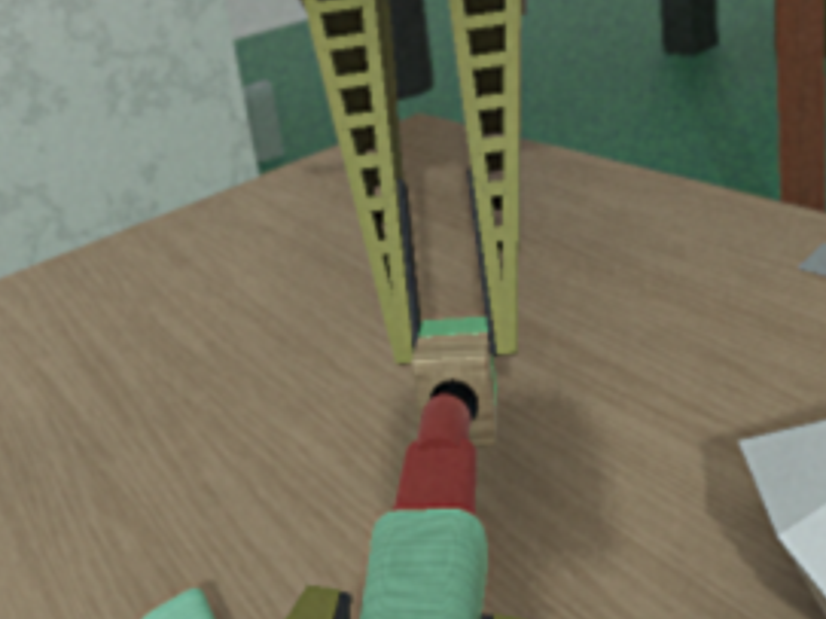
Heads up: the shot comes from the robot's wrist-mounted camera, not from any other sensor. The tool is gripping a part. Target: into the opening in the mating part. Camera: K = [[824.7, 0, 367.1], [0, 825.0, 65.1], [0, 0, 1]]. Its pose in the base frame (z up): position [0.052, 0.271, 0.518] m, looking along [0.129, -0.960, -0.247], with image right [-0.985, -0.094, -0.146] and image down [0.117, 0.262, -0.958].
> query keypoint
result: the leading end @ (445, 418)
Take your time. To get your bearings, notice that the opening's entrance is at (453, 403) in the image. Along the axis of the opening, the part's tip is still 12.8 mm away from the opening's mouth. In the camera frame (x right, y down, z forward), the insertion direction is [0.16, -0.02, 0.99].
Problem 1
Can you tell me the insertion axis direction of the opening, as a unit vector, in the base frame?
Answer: [-0.03, -0.97, -0.25]
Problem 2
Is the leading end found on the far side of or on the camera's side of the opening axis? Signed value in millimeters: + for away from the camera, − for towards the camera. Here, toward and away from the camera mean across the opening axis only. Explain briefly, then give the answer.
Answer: Leading end at (445, 418), opening at (453, 403)
Gap along the axis ≈ 12.8 mm
Pushed straight in, it lands at (450, 388)
Its miss has a component of 14.8 px towards the camera
Scale that way ≈ 5.28 px/mm
Offset = 14.8 / 5.28 = 2.8 mm
=> -2.8
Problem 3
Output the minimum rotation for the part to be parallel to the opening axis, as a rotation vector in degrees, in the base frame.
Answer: [1, 0, 0]
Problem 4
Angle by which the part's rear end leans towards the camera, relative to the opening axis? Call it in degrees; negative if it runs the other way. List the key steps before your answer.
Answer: Leading end at (445, 418)
30 mm back along its center line: (433, 520)
If it were straight, that would be at (431, 515)
The difference has a component of 4.8 px away from the camera
At about 7.23 px/mm, that's 4.8 / 7.23 = 0.7 mm
Its rear end leans asin(0.7 / 30) = 1° that way, so its leading end points towards the camera
=> -1
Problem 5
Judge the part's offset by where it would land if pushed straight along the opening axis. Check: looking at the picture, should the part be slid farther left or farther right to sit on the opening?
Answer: Farther right
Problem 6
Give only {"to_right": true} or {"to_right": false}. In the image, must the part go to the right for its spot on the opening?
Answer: {"to_right": true}
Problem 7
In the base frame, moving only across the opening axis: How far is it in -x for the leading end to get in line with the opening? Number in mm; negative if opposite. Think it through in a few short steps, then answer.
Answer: Move right ≈ 1.1 mm, along [-0.97, 0.09, -0.23]
Move away from the camera ≈ 2.8 mm, along [0.25, 0.24, -0.94]
x: 1.1 × -0.97 + 2.8 × 0.25 = -0.4 mm
=> +0.4
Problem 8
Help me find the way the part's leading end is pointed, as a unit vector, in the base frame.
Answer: [-0.03, -0.97, -0.23]
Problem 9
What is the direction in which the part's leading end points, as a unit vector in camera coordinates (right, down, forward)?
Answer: [0.15, -0.04, 0.99]
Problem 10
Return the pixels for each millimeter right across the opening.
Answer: 5.4
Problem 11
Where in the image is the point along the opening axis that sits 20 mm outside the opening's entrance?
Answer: (447, 455)
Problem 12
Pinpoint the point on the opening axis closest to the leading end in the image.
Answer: (449, 435)
